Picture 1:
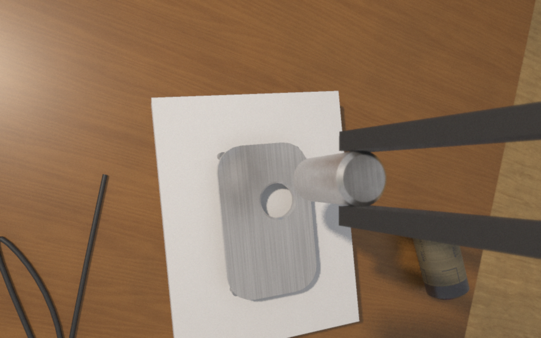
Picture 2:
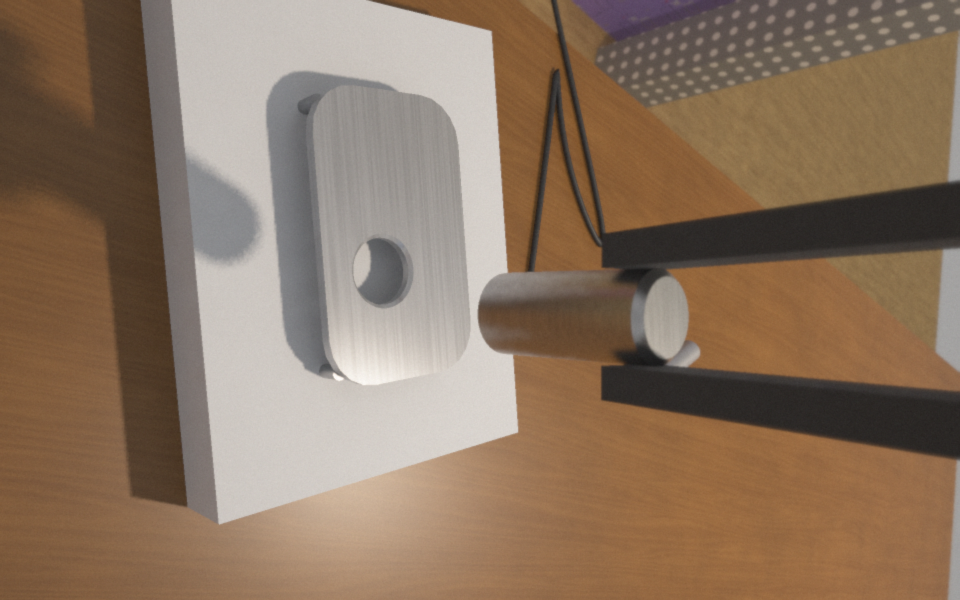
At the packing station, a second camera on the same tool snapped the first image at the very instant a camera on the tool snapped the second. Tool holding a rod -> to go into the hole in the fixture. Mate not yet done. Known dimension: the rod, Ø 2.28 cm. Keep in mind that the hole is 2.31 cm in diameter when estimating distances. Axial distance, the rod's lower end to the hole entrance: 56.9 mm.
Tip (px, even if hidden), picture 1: [312, 179]
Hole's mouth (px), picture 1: [278, 200]
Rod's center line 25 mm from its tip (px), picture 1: [333, 179]
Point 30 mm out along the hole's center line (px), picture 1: [294, 203]
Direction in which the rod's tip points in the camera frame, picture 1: [-0.28, 0.03, 0.96]
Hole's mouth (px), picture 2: [383, 271]
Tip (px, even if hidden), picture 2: [501, 313]
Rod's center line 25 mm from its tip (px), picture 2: [571, 315]
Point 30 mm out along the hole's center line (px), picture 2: [440, 267]
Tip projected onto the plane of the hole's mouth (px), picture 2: [384, 312]
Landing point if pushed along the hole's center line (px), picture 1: [277, 179]

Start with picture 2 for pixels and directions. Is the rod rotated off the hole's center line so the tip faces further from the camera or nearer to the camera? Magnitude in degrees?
0°

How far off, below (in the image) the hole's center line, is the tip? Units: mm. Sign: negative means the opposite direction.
14.3

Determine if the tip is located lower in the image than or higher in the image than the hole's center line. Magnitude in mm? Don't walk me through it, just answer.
14.3 mm lower
